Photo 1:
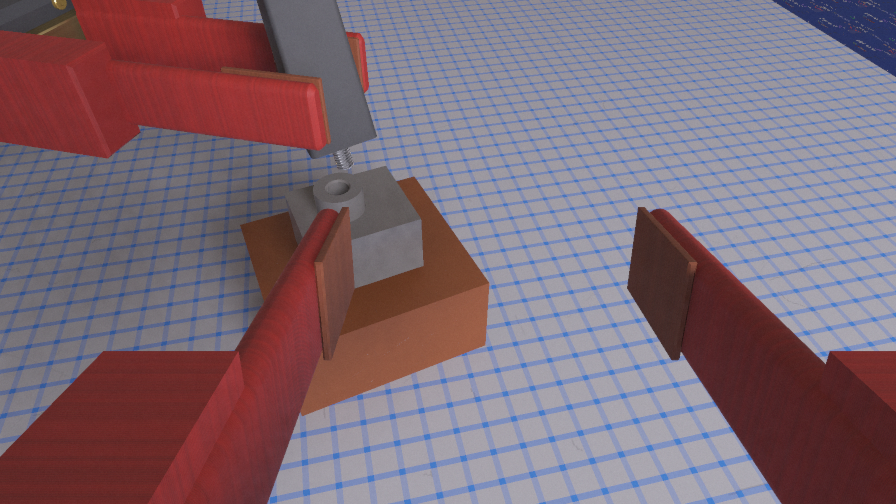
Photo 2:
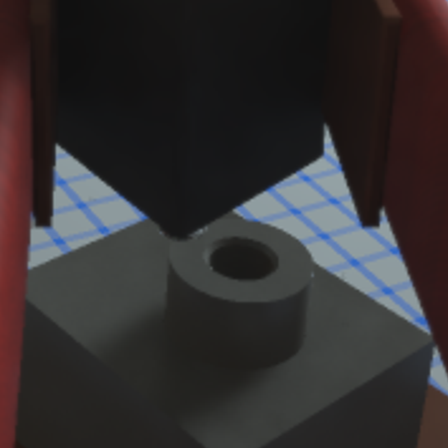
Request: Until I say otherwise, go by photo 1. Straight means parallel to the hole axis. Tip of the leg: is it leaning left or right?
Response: Right.
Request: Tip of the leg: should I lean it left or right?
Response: Left.
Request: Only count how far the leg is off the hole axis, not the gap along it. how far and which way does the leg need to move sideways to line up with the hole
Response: 3.7 mm left
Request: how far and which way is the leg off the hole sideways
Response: 3.7 mm right
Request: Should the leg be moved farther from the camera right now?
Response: No
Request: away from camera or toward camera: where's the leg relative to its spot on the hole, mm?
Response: away from camera, 5.9 mm
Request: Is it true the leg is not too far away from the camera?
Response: No
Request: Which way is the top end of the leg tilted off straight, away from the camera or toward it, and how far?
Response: Away from the camera, 6 degrees
